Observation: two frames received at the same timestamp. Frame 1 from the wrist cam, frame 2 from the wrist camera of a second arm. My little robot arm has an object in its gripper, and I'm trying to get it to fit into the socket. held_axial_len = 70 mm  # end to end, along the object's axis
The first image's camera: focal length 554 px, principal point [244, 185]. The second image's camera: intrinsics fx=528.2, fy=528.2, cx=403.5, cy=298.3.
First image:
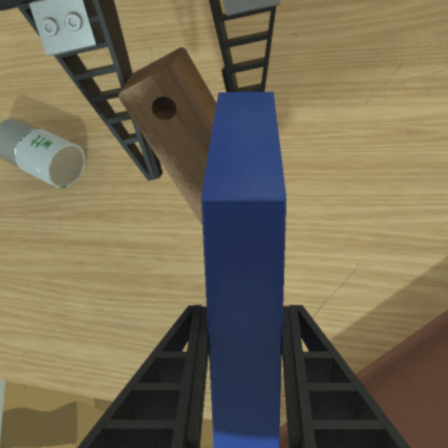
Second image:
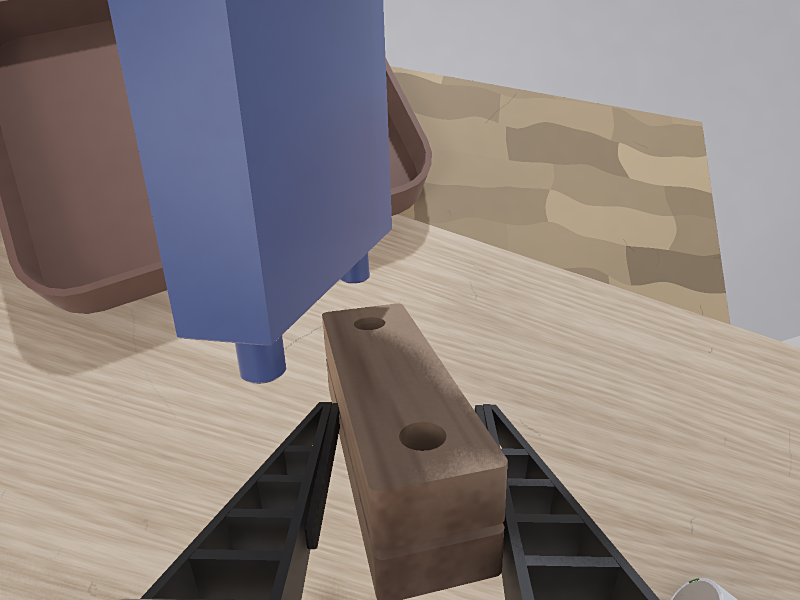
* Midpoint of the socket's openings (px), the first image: [201, 169]
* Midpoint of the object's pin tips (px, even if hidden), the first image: [246, 183]
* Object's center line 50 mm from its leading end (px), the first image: [245, 281]
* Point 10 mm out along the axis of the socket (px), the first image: [199, 182]
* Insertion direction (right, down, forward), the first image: [0.01, -0.46, 0.89]
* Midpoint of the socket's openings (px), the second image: [390, 368]
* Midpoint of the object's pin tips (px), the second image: [318, 317]
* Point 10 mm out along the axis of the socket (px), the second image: [388, 323]
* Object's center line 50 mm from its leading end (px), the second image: [292, 45]
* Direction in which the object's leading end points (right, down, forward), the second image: [0.03, 0.93, 0.36]
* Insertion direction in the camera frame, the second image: [0.03, 0.93, 0.36]
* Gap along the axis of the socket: 10.2 mm
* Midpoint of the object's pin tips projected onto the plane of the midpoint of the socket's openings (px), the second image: [322, 361]
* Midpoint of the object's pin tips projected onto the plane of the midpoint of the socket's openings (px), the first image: [247, 169]
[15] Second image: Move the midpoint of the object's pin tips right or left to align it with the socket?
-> Right
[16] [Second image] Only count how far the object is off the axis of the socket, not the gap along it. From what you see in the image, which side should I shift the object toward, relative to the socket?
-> The right
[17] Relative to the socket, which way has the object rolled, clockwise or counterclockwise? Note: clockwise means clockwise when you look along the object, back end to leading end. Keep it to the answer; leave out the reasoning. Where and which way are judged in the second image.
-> Clockwise
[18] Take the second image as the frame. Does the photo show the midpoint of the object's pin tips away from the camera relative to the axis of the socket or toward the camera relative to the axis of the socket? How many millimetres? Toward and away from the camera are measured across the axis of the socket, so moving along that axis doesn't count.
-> Away, 5.3 mm
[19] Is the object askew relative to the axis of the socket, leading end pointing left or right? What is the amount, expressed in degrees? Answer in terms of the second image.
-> 0°
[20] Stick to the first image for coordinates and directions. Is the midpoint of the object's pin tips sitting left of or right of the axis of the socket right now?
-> Right
